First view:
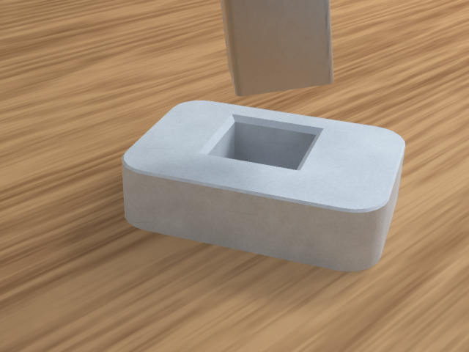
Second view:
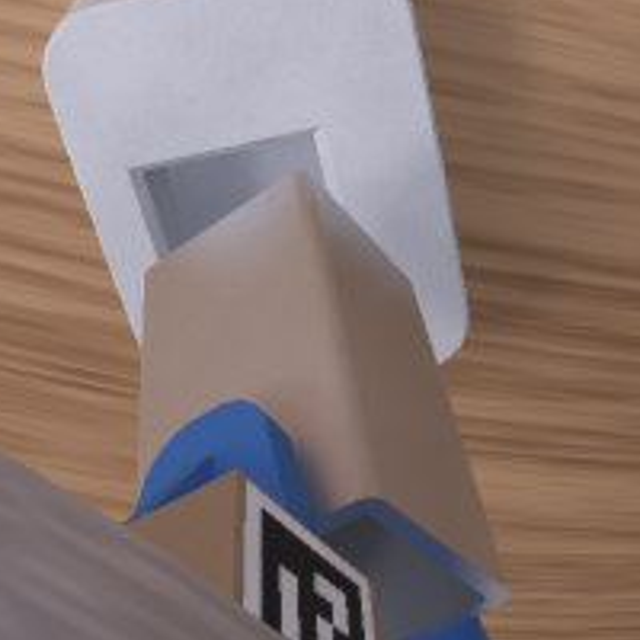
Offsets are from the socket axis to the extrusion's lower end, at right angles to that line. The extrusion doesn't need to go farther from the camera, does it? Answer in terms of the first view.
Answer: Yes, it does.
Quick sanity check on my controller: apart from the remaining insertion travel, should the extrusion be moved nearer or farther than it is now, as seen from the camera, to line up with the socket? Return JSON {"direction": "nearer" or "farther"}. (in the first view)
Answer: {"direction": "farther"}
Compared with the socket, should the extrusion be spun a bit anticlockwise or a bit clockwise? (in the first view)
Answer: clockwise
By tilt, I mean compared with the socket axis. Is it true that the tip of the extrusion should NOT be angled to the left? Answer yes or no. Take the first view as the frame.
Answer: no
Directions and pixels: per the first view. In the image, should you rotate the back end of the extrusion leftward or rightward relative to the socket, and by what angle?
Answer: Rightward, 8°
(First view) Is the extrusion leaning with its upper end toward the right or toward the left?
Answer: Its upper end is leaning toward the left.
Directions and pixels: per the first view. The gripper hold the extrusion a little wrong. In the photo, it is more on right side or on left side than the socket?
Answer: Right side
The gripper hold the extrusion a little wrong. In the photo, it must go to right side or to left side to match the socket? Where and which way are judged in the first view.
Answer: Left side
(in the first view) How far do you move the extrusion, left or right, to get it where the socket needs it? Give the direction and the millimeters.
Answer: 3.9 mm left
